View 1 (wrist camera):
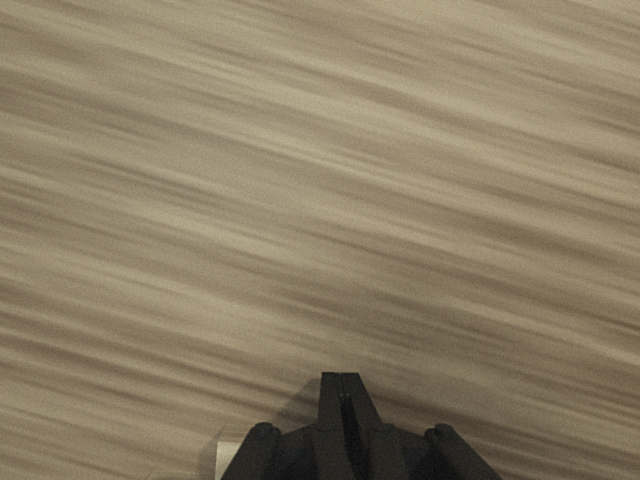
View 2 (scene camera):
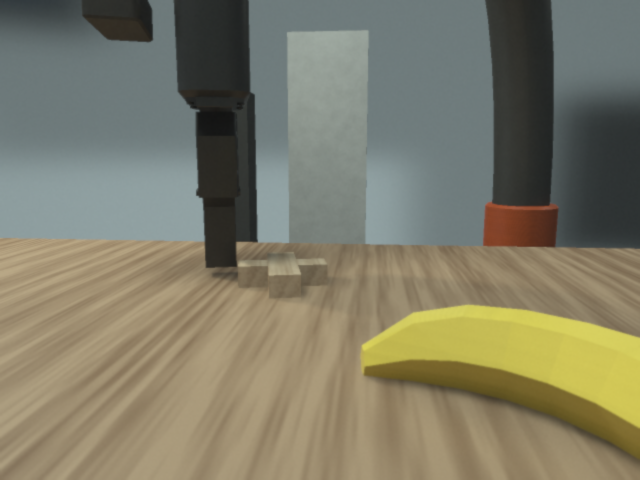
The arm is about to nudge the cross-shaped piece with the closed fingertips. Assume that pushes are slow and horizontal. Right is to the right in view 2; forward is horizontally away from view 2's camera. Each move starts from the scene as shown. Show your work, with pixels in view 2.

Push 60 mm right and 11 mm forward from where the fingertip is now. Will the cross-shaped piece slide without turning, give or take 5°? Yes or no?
Center of mass: (282, 272)
Path: (221, 265) to (304, 262)
Looking along the push, its line passes 36 mm left of the center of mass.
Pushing on the left turns it clockwise.
Answer: No

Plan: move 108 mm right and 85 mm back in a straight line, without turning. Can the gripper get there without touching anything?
Path of the gripper's tip: (221, 265) to (384, 298)
Height above the table: 6 mm to 6 mm
After 24 mm, a finger hits the cross-shaped piece at (238, 260).
Answer: No

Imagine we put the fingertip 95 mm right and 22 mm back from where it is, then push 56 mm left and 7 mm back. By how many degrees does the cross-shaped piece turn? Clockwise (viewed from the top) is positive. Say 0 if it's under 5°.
Center of mass: (282, 272)
Path: (353, 273) to (270, 275)
The line of the push goes through the center of mass.
That leaves almost no lever to turn it.
Answer: 0
